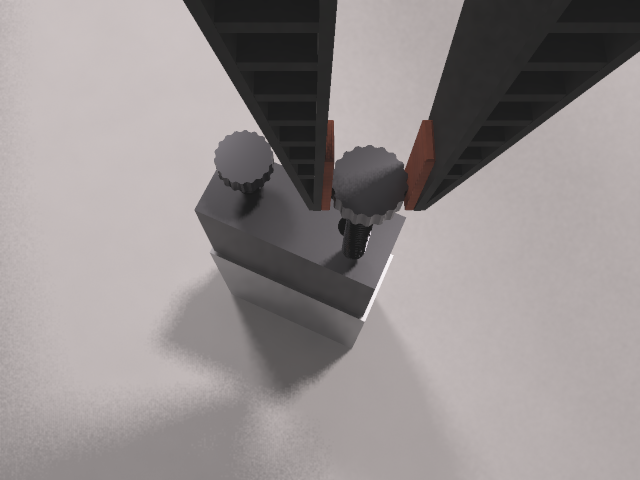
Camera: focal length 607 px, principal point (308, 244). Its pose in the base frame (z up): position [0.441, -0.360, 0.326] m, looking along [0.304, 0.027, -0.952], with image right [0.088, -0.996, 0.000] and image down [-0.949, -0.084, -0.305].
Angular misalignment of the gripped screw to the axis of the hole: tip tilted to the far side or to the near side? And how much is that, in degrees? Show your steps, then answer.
If it were straight, the gripped screw would be seen about 18° from end-on
It's seen about 18° from end-on
Its rear end leans 18 - 18 = 0°
Answer: 0 degrees
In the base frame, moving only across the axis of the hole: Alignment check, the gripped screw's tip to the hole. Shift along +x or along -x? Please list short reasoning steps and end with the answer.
Move right ≈ -2.6 mm, along [-0.13, -0.99, 0.00]
Move to the far side ≈ 10.0 mm, along [0.99, -0.13, 0.00]
x: -2.6 × -0.13 + 10.0 × 0.99 = 10.2 mm
Answer: +x
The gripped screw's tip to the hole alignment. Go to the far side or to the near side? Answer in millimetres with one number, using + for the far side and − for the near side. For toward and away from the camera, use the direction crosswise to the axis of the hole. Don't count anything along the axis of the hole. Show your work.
Tip at (353, 249), hole at (350, 226)
Gap along the axis ≈ 6.8 mm
Pushed straight in, it lands at (352, 255)
Its miss has a component of 27.5 px to the near side
Scale that way ≈ 2.74 px/mm
Offset = 27.5 / 2.74 = 10.0 mm
Answer: 10.0
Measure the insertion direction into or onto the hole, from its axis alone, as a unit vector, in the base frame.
[0.00, 0.00, -1.00]
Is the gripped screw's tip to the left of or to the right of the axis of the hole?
Right
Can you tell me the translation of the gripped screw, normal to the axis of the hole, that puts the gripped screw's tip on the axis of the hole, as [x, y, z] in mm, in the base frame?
[10.3, 1.3, 0.0]
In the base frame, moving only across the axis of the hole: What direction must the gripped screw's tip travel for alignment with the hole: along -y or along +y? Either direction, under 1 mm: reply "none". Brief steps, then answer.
Move right ≈ -2.6 mm, along [-0.13, -0.99, 0.00]
Move to the far side ≈ 10.0 mm, along [0.99, -0.13, 0.00]
y: -2.6 × -0.99 + 10.0 × -0.13 = 1.3 mm
Answer: +y
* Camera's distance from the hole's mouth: 21.2 cm
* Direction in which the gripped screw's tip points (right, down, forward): [0.00, 0.31, 0.95]
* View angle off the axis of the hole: 20 degrees
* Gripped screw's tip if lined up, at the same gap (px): (351, 219)
